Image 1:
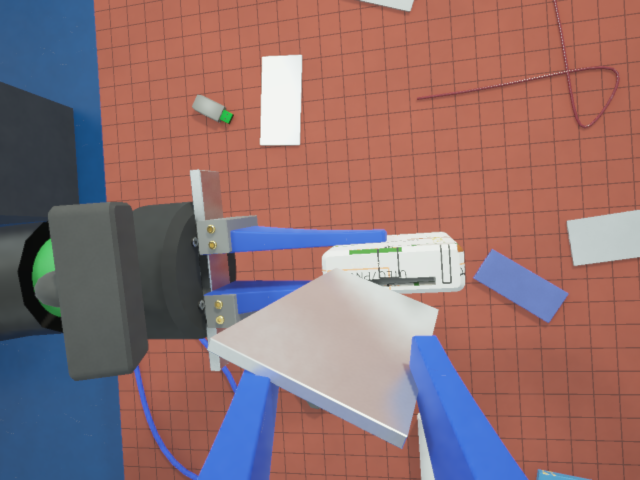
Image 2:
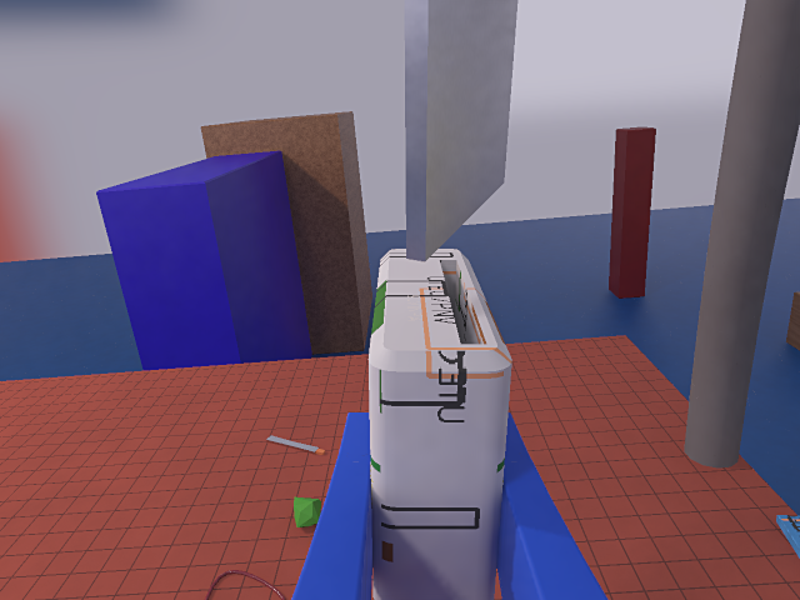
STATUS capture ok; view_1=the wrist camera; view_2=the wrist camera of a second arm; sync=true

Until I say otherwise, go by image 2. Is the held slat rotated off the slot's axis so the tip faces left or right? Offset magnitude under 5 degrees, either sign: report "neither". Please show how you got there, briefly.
Tip at (464, 214)
30 mm back along its center line: (472, 25)
If it were straight, that would be at (471, 26)
The difference has a component of 0.7 px right
At about 6.5 px/mm, that's 0.7 / 6.5 = 0.1 mm
Its rear end leans asin(0.1 / 30) = 0° that way
Answer: neither

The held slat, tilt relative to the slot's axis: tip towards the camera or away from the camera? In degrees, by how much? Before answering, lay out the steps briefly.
If it were straight, the held slat would be seen about 79° from end-on
It's seen about 71° from end-on
Its rear end leans 79 - 71 = 8° towards the camera, so its tip points away from the camera
Answer: 8 degrees away

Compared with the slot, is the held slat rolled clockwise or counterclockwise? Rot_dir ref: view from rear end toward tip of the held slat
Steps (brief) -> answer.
Across its tip, its midline runs from (455, 213) to (472, 215)
Matched to the slot, that would run from (455, 215) to (472, 214)
So it's rolled about 24° clockwise
Answer: Clockwise

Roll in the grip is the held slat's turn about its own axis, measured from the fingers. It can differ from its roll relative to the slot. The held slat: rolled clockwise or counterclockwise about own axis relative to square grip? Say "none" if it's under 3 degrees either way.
Clockwise

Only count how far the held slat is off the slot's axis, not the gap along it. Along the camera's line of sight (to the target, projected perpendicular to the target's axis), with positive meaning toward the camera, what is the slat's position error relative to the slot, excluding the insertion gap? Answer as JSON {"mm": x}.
{"mm": -1.3}

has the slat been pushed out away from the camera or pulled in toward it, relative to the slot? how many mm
pushed out away from the camera, 1.3 mm
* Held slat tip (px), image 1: (384, 291)
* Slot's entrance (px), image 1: (382, 283)
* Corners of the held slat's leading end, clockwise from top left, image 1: (336, 267), (438, 309), (435, 316), (334, 273)
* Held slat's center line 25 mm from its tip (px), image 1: (372, 305)
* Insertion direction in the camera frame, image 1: [0.18, -0.10, 0.98]
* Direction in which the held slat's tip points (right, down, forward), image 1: [0.31, -0.10, 0.95]
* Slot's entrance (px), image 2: (458, 293)
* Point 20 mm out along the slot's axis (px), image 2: (462, 182)
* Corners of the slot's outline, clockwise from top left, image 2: (439, 260), (456, 260), (487, 344), (460, 344)
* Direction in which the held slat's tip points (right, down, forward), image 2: [0.01, 0.89, 0.46]
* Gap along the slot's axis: 14.2 mm
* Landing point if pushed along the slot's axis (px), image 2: (461, 291)
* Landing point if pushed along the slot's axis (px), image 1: (385, 284)
